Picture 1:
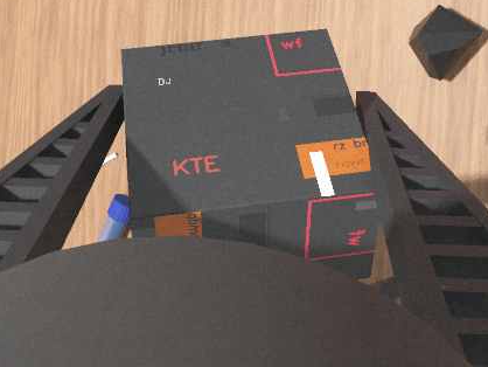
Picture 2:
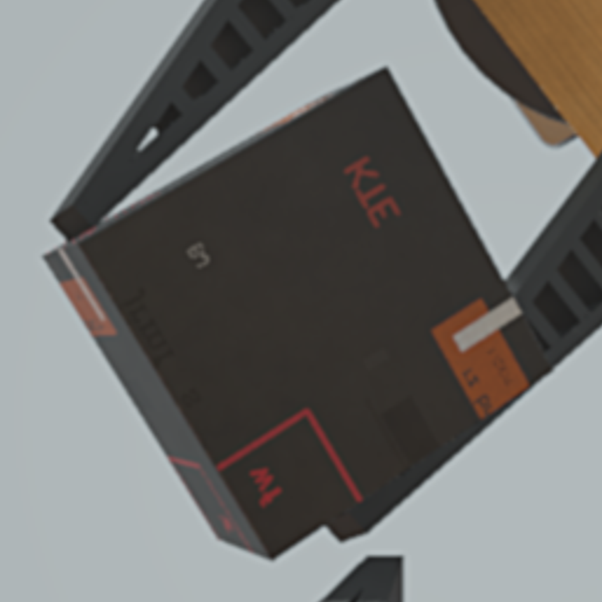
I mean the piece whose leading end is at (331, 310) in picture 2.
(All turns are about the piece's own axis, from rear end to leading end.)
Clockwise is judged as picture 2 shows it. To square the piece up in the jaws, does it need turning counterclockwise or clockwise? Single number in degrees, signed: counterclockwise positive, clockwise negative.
11

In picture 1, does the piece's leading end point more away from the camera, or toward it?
away

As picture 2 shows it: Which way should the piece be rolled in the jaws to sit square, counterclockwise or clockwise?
counterclockwise

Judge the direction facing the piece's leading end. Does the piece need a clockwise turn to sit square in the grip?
no

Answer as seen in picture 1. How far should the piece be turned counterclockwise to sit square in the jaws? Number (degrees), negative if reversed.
-11
